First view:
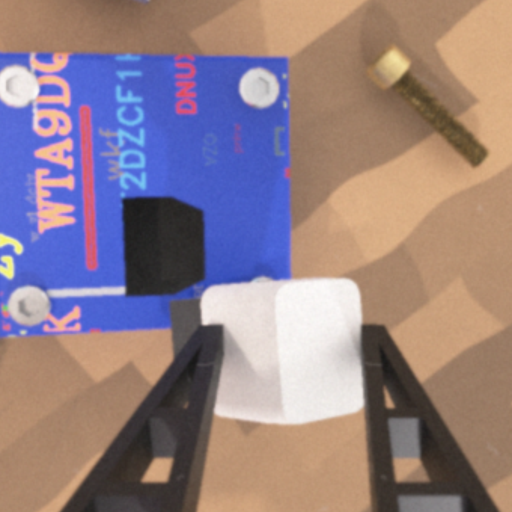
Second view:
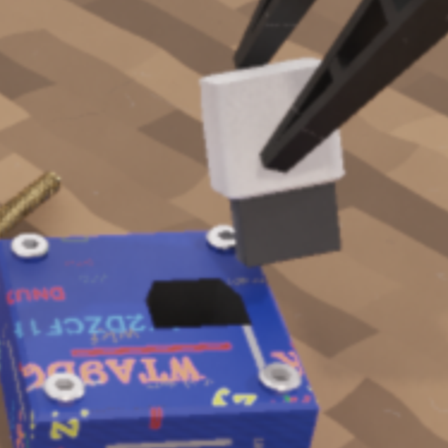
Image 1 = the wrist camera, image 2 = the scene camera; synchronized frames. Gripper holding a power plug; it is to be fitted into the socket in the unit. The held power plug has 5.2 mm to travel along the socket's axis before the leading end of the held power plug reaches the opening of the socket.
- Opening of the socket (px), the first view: (164, 246)
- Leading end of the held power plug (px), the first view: (206, 345)
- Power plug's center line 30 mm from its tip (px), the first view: (315, 349)
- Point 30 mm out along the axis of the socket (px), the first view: (173, 268)
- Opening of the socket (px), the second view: (194, 302)
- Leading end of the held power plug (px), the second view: (284, 253)
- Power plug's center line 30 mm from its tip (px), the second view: (264, 80)
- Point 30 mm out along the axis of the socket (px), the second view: (219, 154)
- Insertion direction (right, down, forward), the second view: [0.00, 0.74, 0.67]
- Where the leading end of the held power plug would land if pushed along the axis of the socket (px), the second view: (279, 277)
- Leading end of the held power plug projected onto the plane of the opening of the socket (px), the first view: (203, 339)
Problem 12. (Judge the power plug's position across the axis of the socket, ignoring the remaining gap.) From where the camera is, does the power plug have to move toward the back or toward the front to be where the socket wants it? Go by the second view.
front
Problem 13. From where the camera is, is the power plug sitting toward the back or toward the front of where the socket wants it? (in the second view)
back
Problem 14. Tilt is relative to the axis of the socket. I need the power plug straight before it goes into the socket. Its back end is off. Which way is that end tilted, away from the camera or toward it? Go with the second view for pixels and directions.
Away from the camera.
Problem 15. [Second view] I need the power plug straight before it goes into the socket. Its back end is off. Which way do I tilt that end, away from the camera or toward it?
Toward the camera.
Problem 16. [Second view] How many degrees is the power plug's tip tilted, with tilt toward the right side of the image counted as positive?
17°
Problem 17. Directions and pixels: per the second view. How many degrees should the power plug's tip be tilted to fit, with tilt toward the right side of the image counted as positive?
-17°
